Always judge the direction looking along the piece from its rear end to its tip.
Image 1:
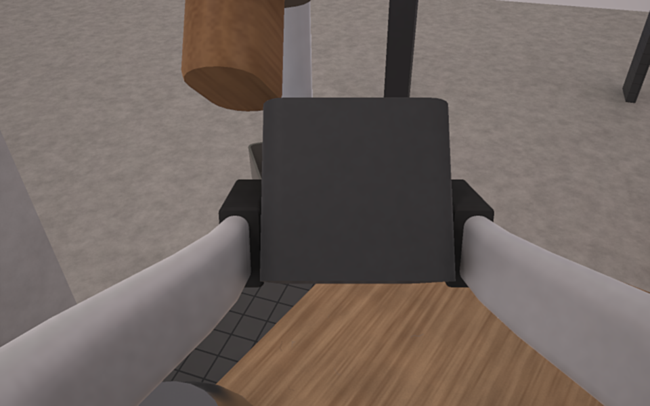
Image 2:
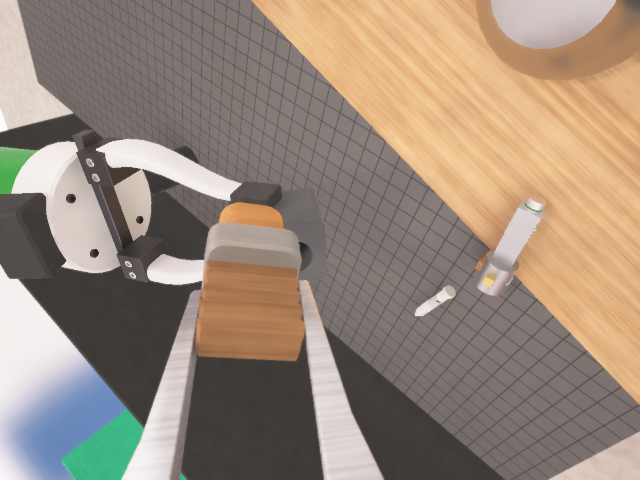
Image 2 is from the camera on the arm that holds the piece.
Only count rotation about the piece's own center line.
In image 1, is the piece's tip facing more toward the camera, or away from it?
Toward

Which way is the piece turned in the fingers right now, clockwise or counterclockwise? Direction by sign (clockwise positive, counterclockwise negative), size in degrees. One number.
13.4
